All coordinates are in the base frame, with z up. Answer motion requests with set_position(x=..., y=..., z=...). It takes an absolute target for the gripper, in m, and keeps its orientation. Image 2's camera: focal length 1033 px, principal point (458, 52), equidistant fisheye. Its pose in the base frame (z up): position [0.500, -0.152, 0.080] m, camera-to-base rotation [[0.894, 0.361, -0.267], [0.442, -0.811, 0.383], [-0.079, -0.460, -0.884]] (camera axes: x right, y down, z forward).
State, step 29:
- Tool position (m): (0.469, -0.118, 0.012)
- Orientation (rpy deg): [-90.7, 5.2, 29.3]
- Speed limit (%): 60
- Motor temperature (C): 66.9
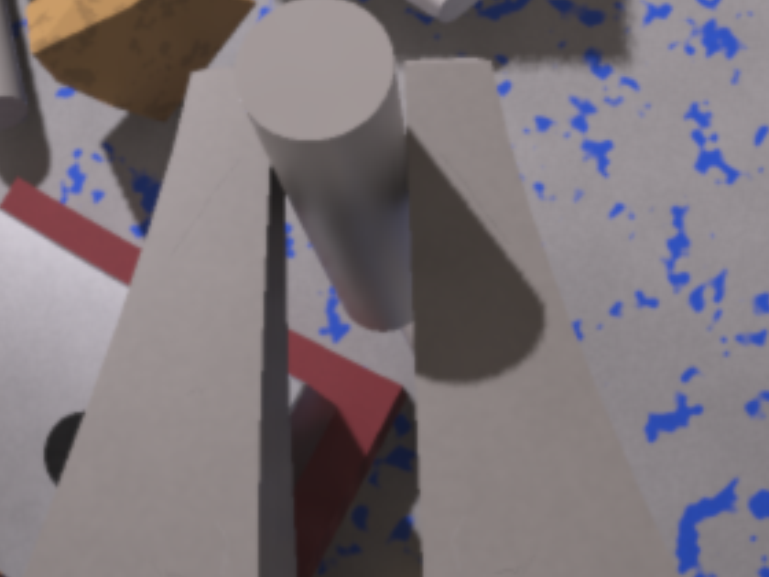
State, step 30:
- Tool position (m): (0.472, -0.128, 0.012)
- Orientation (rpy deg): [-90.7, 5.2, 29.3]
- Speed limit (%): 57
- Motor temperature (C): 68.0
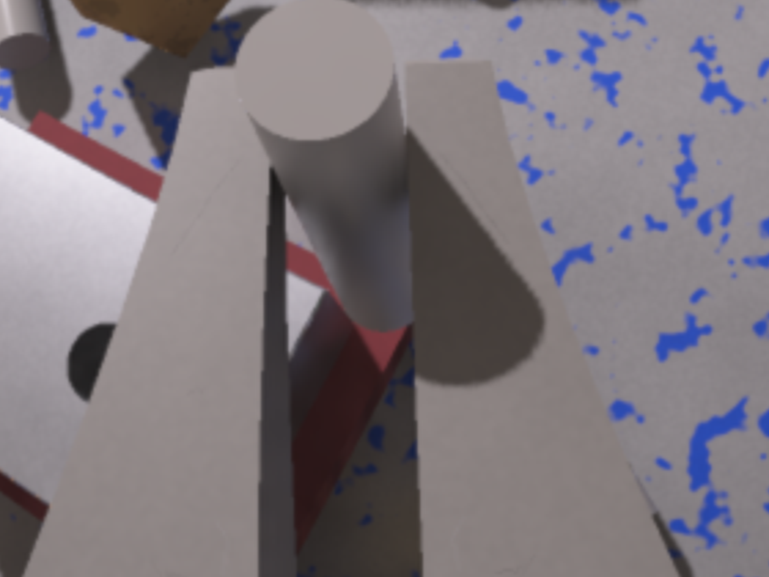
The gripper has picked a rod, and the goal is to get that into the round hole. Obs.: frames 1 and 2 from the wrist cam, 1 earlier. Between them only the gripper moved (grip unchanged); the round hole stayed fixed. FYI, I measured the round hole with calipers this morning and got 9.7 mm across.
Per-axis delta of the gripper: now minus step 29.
(0.003, -0.010, 0.000)
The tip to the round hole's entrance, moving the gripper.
set_position(x=0.448, y=-0.149, z=0.010)
